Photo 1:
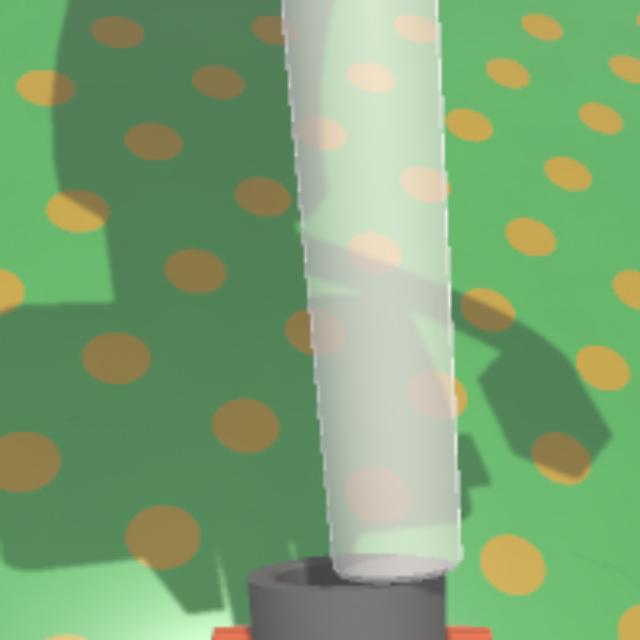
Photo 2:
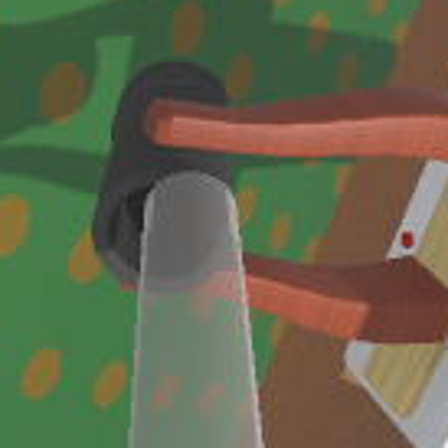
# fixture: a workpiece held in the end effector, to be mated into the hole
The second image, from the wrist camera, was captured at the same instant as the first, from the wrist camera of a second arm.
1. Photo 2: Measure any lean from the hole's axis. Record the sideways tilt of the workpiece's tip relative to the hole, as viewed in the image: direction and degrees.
Left, 2°
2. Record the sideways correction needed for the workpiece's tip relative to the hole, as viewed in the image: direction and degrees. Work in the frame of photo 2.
Right, 2°
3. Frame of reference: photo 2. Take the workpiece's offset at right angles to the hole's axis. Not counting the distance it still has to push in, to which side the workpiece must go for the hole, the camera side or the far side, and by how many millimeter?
To the far side, 6 mm.
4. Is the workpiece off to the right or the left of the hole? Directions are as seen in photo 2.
It's off to the right.
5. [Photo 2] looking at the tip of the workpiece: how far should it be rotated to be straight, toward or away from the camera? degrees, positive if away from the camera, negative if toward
+2°
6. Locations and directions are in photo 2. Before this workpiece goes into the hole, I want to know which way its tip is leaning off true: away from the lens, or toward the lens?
Toward the lens
